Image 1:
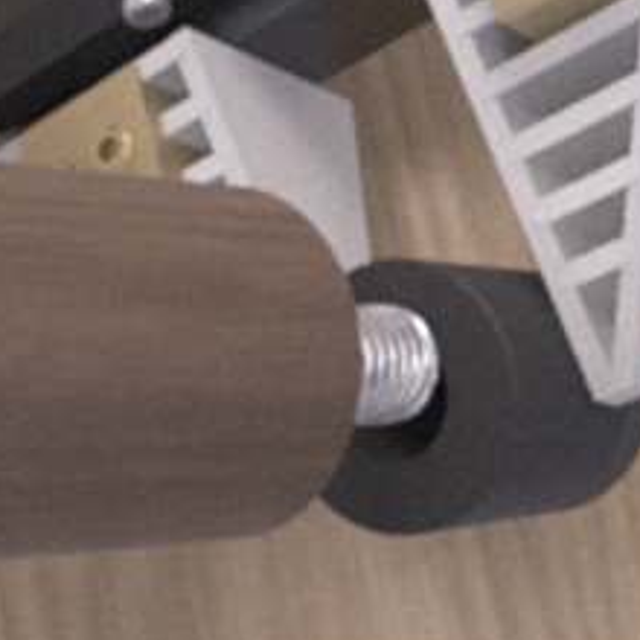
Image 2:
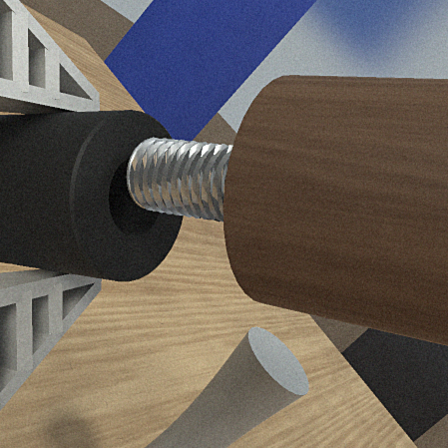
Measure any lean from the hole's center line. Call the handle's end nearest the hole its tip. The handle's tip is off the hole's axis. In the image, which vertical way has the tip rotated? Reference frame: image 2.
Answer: Up
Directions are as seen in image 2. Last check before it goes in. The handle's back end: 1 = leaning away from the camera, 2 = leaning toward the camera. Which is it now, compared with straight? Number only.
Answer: 2
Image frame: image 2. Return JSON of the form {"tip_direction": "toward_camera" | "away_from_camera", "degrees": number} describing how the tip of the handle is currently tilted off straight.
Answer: {"tip_direction": "away_from_camera", "degrees": 1.7}
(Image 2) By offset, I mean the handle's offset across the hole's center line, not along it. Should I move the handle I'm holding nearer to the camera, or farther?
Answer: I should move it farther.
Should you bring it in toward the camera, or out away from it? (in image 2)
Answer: Out away from it
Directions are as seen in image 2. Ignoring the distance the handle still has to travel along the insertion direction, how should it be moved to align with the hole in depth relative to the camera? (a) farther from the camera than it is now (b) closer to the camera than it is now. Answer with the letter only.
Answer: a
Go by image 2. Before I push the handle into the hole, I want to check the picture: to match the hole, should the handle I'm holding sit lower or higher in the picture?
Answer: lower
